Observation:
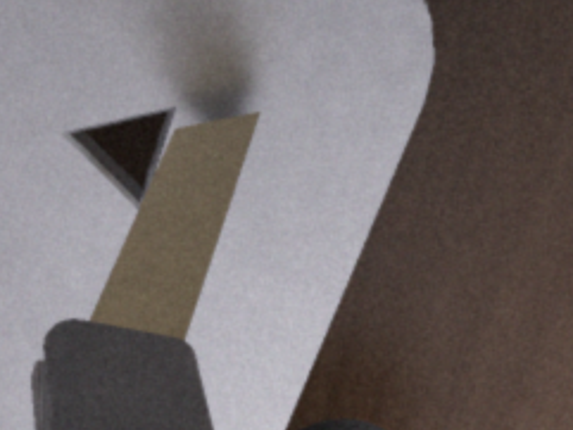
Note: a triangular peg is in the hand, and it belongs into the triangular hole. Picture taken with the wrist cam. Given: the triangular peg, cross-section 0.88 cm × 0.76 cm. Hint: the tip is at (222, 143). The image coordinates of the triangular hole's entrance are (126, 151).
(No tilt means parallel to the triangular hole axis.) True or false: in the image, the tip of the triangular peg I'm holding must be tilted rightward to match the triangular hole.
False
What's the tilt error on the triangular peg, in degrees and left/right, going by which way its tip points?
6° right
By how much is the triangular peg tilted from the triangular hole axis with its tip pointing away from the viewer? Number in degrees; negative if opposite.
1
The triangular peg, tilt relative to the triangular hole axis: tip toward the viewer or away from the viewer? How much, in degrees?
1° away
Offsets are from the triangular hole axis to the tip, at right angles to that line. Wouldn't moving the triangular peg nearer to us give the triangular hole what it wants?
No
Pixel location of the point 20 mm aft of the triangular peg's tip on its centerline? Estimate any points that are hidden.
(194, 220)
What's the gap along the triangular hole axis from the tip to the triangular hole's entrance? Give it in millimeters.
4.1 mm
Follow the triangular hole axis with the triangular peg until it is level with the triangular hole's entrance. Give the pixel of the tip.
(223, 128)
